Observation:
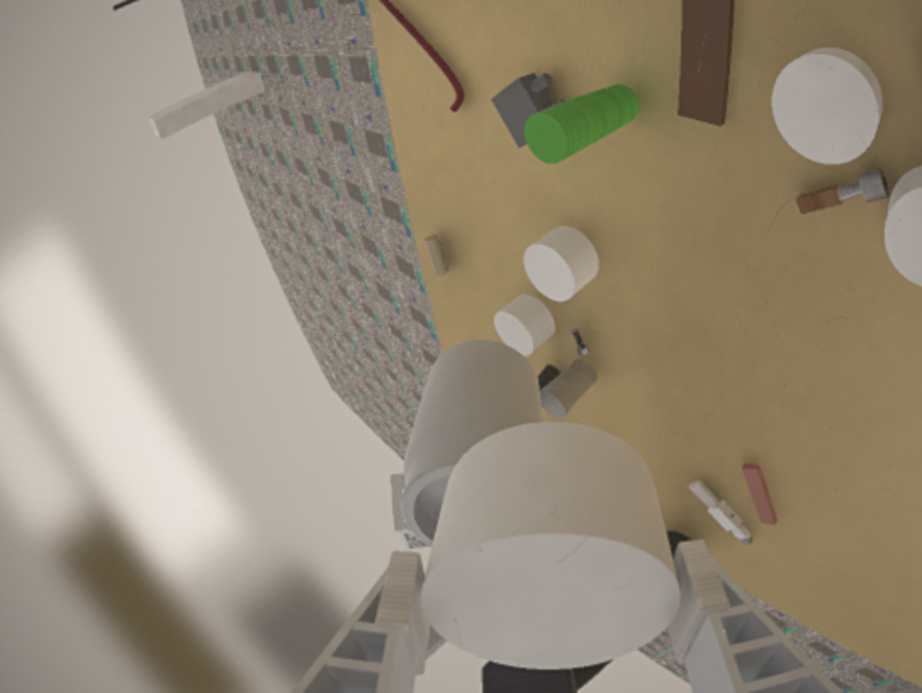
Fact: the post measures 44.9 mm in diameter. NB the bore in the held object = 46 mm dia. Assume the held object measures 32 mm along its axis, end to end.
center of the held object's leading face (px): [550, 504]
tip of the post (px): [471, 516]
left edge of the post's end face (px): [403, 513]
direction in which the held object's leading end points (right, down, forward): [0.06, -0.38, 0.92]
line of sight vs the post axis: 46°
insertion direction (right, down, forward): [-0.01, -0.37, 0.93]
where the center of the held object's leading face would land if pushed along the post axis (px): [544, 446]

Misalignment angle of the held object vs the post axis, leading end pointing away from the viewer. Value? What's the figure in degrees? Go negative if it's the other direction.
0

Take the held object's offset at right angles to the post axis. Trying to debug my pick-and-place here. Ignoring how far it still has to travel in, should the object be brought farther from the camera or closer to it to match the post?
Farther
